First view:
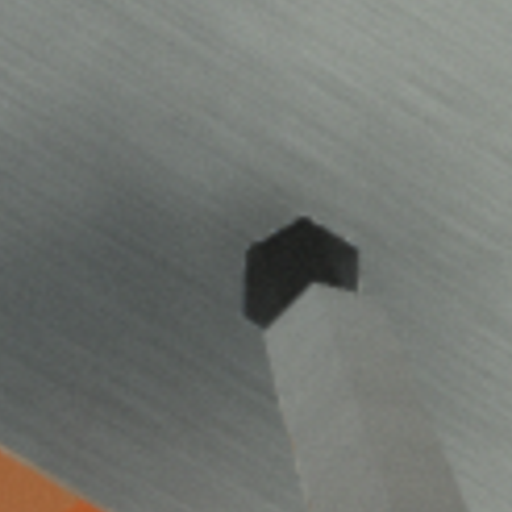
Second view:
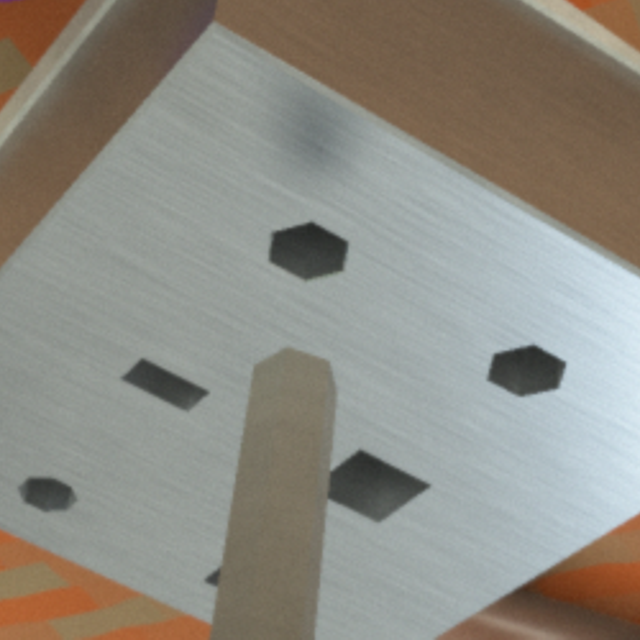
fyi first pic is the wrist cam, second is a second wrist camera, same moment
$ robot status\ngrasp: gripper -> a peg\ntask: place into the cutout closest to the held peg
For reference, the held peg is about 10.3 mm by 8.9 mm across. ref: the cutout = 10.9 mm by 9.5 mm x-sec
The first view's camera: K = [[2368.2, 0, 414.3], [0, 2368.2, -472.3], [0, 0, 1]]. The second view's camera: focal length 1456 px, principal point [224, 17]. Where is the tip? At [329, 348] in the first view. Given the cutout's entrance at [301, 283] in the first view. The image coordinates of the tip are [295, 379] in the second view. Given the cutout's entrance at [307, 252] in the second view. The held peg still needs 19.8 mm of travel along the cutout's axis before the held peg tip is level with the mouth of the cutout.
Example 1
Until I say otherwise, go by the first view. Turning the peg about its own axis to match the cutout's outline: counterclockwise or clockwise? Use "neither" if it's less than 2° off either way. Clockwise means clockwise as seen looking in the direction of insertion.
clockwise
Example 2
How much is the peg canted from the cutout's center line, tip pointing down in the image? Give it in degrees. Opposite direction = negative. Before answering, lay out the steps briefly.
Tip at [329, 348]
20 mm back along its center line: [370, 468]
If it were straight, that would be at [363, 433]
The difference has a component of 36.5 px down in the image
At about 15.67 px/mm, that's 36.5 / 15.67 = 2.3 mm
Its tail end leans asin(2.3 / 20) = 7° that way, so its tip points up in the image
Answer: -7
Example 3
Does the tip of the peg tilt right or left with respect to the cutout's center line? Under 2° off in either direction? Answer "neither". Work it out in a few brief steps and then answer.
Tip at [329, 348]
20 mm back along its center line: [370, 468]
If it were straight, that would be at [363, 433]
The difference has a component of 7.1 px right
At about 15.2 px/mm, that's 7.1 / 15.2 = 0.5 mm
Its tail end leans asin(0.5 / 20) = 1° that way, so its tip points left
Answer: neither
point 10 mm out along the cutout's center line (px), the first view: [314, 315]
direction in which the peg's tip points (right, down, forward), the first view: [-0.17, -0.05, 0.98]
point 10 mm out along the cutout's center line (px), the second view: [302, 313]
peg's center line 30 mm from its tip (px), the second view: [267, 600]
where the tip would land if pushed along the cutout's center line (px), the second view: [307, 253]
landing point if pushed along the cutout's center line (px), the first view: [302, 282]
